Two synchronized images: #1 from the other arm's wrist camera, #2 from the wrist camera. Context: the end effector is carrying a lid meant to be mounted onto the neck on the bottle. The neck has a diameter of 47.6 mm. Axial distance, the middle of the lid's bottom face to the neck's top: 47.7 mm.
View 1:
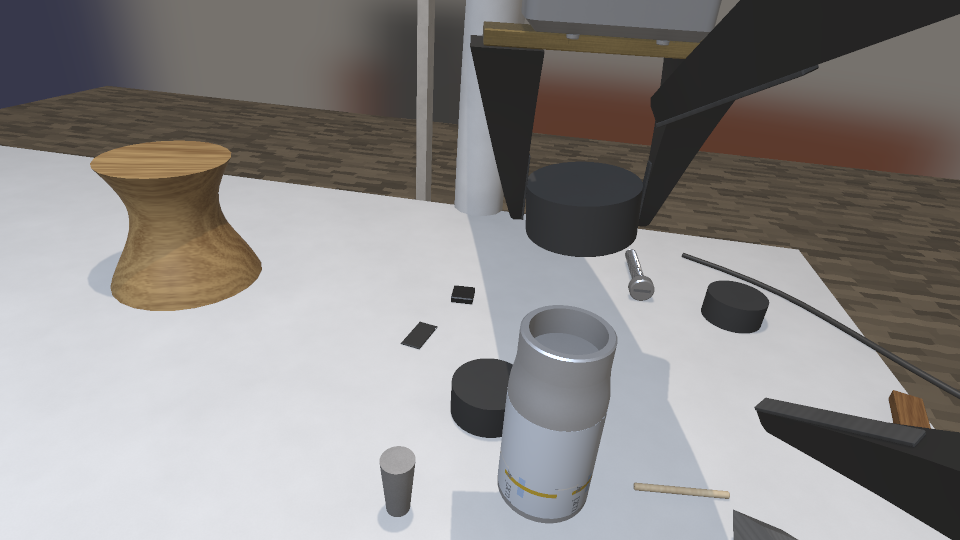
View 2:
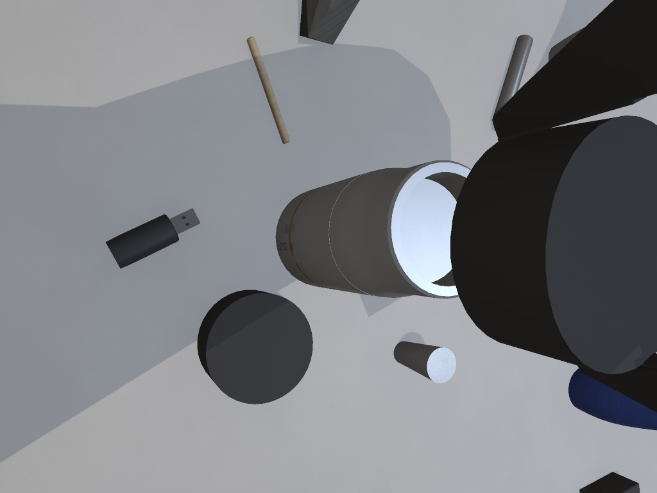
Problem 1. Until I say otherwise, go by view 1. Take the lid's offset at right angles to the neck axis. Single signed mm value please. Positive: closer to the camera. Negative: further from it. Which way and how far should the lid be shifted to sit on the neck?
14

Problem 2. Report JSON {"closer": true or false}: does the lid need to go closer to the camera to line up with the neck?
{"closer": true}
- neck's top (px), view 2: (448, 229)
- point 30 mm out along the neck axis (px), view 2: (515, 224)
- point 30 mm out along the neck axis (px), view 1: (577, 277)

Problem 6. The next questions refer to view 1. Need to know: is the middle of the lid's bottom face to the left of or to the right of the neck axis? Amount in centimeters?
0.3 cm left

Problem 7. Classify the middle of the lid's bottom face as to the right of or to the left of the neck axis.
left
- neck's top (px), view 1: (568, 330)
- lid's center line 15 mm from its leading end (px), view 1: (582, 200)
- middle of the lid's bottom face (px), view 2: (529, 240)

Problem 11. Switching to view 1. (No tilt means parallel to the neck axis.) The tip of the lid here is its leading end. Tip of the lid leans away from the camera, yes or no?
Yes
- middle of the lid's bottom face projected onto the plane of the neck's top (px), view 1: (566, 314)
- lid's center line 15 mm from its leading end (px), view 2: (587, 244)
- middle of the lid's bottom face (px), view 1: (580, 229)
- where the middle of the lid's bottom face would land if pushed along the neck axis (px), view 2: (416, 243)
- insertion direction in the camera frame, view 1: [-0.06, 0.87, 0.48]
